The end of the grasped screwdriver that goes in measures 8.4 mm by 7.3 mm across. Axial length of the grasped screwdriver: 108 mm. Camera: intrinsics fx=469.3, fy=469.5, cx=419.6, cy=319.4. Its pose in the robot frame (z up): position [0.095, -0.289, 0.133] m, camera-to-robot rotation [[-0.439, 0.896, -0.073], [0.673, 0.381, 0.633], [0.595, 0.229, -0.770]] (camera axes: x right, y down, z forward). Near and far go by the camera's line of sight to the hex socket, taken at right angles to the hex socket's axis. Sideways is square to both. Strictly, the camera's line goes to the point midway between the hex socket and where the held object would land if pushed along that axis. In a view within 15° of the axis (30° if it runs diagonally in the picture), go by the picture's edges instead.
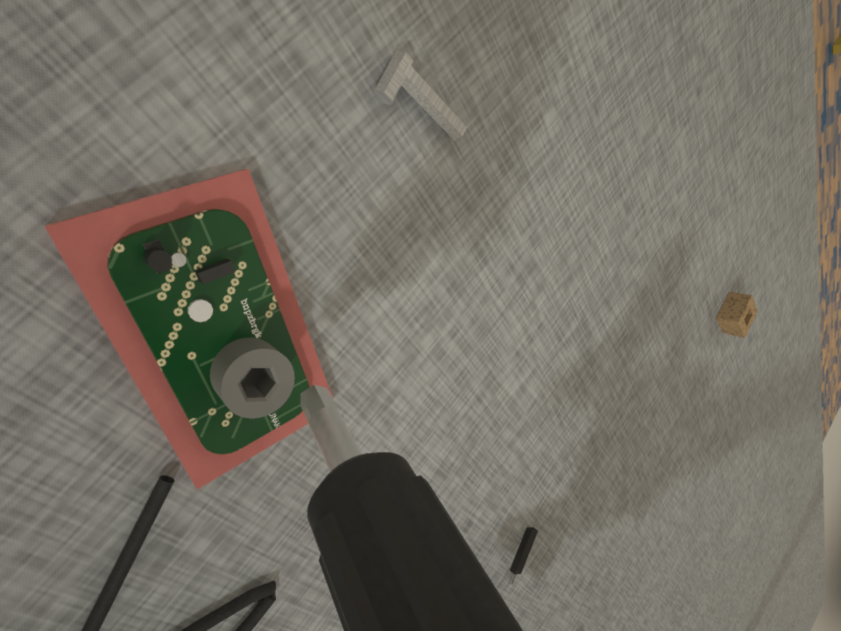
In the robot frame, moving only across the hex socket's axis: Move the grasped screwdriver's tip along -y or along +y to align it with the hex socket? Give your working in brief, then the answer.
Move down in the image ≈ 7.0 mm, along [0.94, -0.35, 0.00]
Move farther from the camera ≈ -13.1 mm, along [0.35, 0.94, 0.00]
y: 7.0 × -0.35 + -13.1 × 0.94 = -14.8 mm
Answer: -y

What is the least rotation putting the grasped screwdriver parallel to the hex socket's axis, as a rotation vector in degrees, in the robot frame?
[3, -17, 0]

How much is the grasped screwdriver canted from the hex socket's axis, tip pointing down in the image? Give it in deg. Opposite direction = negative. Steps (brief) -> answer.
Tip at (313, 395)
50 mm back along its center line: (390, 552)
If it were straight, that would be at (421, 487)
The difference has a component of 71.0 px down in the image
At about 5.42 px/mm, that's 71.0 / 5.42 = 13.1 mm
Its rear end leans asin(13.1 / 50) = 15° that way, so its tip points up in the image
Answer: -15

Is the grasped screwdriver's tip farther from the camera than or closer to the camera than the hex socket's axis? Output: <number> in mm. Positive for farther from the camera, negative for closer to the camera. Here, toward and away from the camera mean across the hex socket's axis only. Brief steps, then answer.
Tip at (313, 395), hex socket at (259, 383)
Gap along the axis ≈ 2.0 mm
Pushed straight in, it lands at (309, 392)
Its miss has a component of 42.4 px farther from the camera
Scale that way ≈ 3.24 px/mm
Offset = 42.4 / 3.24 = 13.1 mm
Answer: 13.1

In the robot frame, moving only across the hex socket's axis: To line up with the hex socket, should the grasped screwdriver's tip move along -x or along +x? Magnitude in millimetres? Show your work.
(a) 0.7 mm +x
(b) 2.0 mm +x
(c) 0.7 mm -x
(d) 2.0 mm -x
Move down in the image ≈ 7.0 mm, along [0.94, -0.35, 0.00]
Move farther from the camera ≈ -13.1 mm, along [0.35, 0.94, 0.00]
x: 7.0 × 0.94 + -13.1 × 0.35 = 2.0 mm
Answer: b

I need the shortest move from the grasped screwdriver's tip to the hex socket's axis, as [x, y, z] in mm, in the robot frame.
[2.0, -14.7, 0.0]

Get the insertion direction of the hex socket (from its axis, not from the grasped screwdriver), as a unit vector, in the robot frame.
[0.00, 0.00, -1.00]

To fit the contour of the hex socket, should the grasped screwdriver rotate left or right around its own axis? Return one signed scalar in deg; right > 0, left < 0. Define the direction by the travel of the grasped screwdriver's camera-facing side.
-15

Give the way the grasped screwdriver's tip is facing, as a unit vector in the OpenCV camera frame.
[-0.47, -0.50, 0.72]

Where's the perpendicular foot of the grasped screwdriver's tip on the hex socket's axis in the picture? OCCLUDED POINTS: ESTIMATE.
(262, 386)
